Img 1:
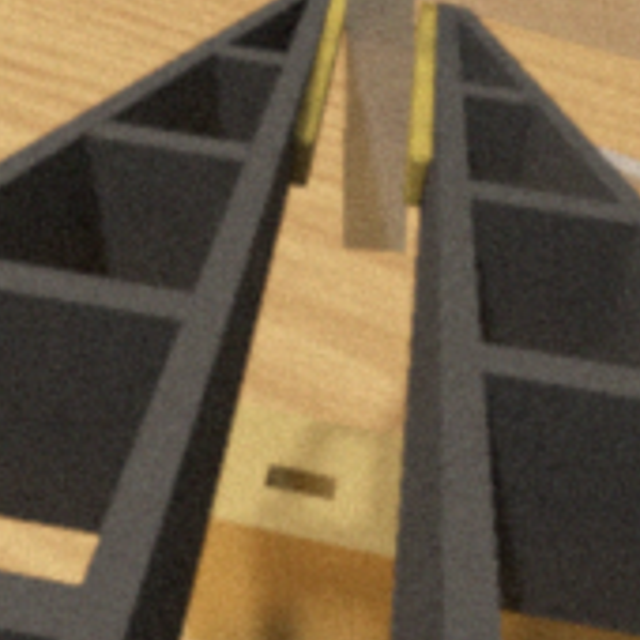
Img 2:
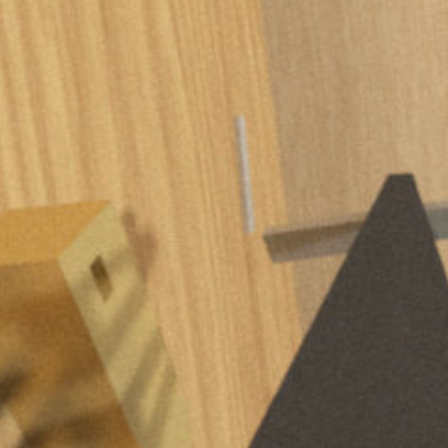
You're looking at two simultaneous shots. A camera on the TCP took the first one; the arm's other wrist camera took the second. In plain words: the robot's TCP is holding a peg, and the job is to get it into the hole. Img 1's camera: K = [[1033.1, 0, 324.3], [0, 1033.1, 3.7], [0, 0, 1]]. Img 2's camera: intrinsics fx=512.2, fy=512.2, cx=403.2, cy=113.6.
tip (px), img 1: [374, 246]
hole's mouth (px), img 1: [301, 481]
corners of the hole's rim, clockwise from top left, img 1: [269, 462], [338, 477], [333, 501], [263, 486]
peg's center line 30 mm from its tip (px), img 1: [380, 19]
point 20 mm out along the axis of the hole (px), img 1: [321, 347]
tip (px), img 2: [267, 245]
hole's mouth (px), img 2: [102, 278]
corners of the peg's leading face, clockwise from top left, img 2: [263, 230], [273, 255], [271, 261], [261, 235]
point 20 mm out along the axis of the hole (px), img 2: [211, 267]
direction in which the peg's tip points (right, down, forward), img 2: [-0.98, 0.17, 0.12]
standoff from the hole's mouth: 27 mm
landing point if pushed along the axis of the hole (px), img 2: [134, 258]
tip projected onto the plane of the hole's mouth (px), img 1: [344, 424]
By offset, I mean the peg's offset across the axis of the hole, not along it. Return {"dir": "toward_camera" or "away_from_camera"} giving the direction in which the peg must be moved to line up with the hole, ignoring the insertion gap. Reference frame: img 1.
{"dir": "toward_camera"}
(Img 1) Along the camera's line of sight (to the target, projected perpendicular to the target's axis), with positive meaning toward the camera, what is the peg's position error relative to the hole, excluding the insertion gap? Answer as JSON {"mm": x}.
{"mm": -10}
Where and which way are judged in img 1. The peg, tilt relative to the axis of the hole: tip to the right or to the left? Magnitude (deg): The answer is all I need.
right, 7 degrees
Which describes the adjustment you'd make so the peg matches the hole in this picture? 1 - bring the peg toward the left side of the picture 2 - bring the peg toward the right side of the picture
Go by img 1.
1
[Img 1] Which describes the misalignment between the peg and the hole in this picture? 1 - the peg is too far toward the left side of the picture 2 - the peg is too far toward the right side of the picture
2
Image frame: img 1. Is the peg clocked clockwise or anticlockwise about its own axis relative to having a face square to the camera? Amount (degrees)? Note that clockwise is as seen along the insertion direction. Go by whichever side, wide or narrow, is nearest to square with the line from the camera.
clockwise, 3 degrees
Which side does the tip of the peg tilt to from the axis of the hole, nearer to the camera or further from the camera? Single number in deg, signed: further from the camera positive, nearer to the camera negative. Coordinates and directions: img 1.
4
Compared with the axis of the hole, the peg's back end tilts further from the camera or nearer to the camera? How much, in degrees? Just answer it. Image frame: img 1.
nearer, 4 degrees
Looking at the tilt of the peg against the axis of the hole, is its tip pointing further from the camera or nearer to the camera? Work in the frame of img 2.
further
